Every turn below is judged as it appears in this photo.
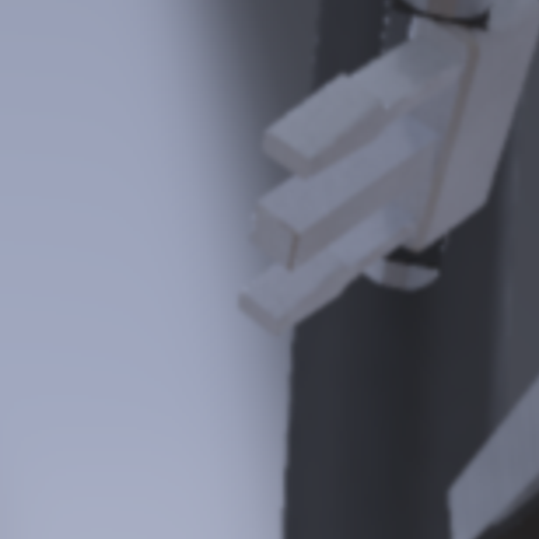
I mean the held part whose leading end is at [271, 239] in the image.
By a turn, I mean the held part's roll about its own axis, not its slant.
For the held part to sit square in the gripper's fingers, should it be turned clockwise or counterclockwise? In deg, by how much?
5° counterclockwise

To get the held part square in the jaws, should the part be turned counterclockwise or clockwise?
Counterclockwise
